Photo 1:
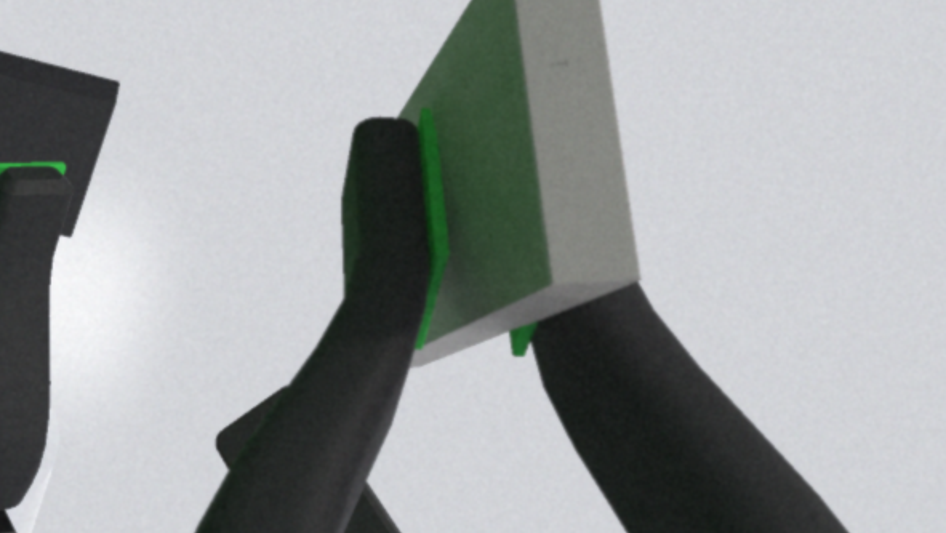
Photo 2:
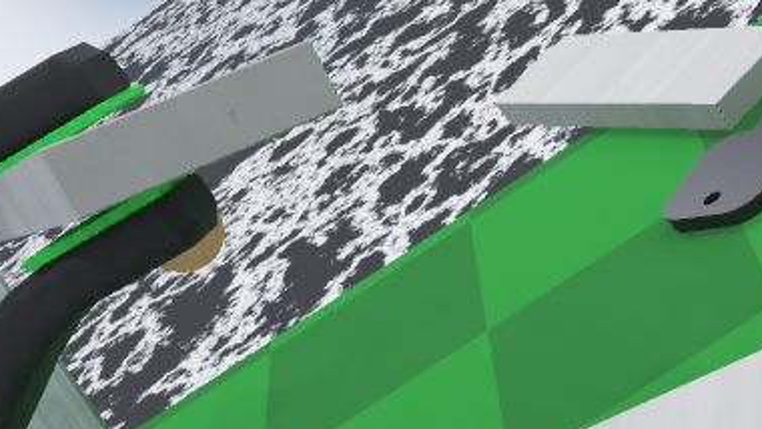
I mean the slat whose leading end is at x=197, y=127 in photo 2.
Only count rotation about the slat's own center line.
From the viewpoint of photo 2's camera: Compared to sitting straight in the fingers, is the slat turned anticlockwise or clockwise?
clockwise
